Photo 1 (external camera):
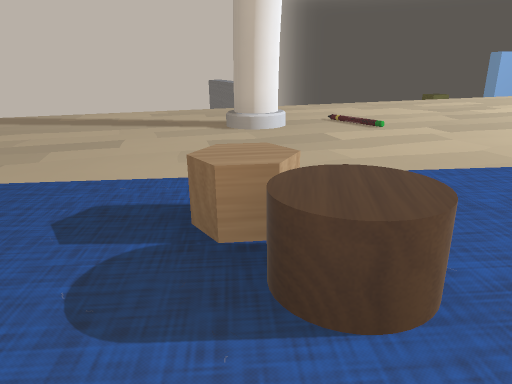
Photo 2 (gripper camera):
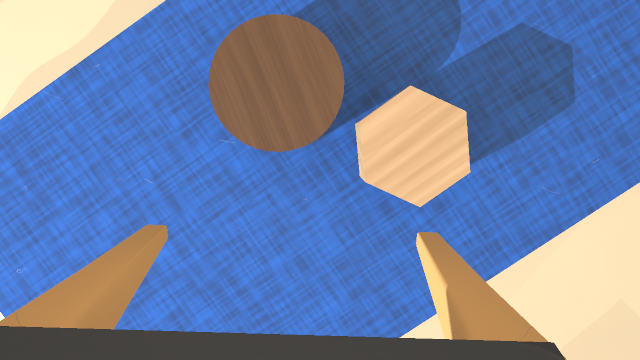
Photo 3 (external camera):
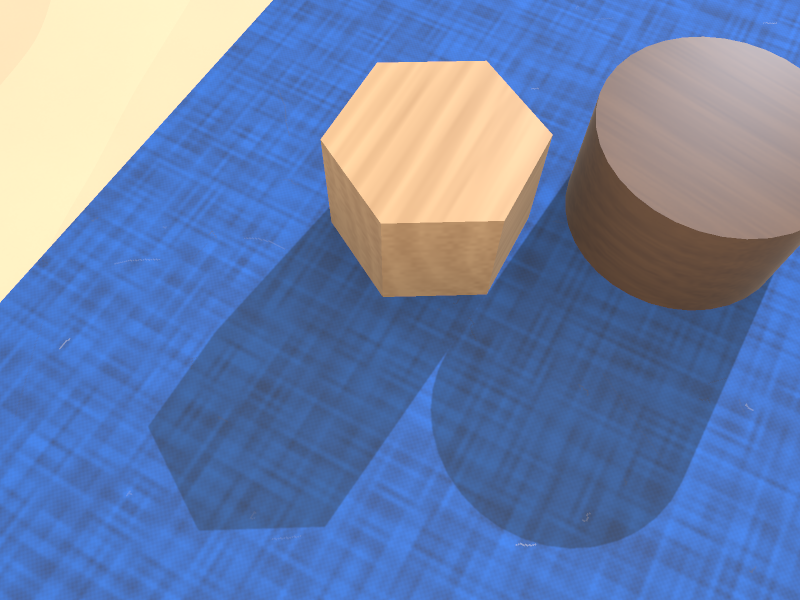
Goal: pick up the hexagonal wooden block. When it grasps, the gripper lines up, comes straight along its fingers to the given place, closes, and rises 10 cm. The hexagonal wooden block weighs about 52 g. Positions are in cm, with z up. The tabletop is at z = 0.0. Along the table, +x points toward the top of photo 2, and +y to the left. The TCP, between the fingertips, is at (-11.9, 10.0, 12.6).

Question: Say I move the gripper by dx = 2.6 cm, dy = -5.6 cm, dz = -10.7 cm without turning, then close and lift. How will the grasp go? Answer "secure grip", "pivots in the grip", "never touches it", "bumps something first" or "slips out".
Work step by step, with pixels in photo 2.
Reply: Open fingertips: (339, 144) and (486, 148)
Their height above the table: 1.9 cm
Way in: clear.
The fingers overlap it by 2.1 cm from their tips.
Width at the pads: 5.2 cm
Once gripped, the pads press on it about 5° from head-on.
Weight: about 52 g
Center of mass: (408, 146)
The pads can hold that.
Answer: secure grip
